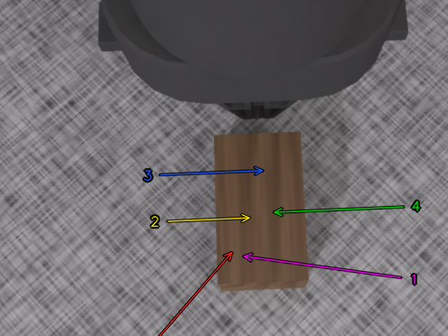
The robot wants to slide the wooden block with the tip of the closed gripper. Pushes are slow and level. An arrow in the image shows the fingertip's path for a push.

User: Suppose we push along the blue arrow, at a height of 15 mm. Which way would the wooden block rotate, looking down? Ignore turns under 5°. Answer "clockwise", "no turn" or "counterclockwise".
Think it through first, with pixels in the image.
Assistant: The push goes from [160, 174] to [262, 170].
In the image, it goes mostly right.
The center of mass is at [260, 213].
The push's line passes above the center of mass.
Pushing right, above the center of mass, turns it clockwise.
Answer: clockwise
